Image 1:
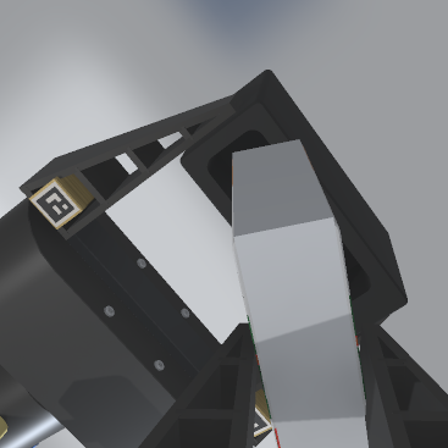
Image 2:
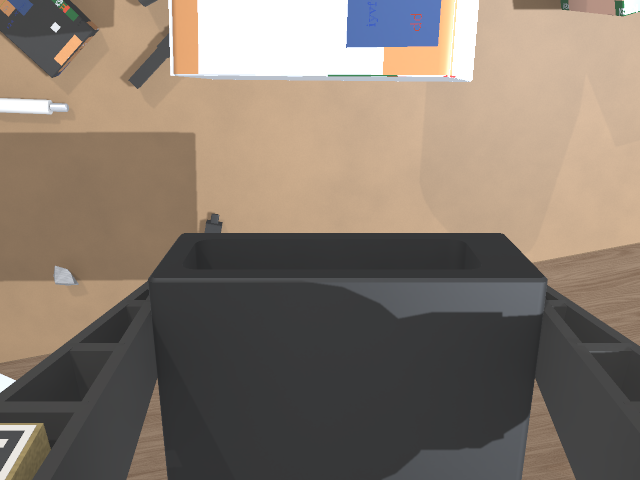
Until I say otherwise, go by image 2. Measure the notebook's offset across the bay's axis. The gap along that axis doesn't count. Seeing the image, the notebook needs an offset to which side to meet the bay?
The right
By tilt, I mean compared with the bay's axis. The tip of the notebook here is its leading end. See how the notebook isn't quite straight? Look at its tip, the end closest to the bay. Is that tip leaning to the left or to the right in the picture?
Left
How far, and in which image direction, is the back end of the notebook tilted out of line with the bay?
2° to the right
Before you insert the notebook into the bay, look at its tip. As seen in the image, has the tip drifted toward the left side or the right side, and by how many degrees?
The left side, 2 degrees
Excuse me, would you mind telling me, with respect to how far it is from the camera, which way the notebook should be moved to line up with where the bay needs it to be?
Nearer the camera
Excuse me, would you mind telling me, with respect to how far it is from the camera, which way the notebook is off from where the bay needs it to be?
Too far from the camera
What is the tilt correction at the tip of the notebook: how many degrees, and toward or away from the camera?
6° away from the camera
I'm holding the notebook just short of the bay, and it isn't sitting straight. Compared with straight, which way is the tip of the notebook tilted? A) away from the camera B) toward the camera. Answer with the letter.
B
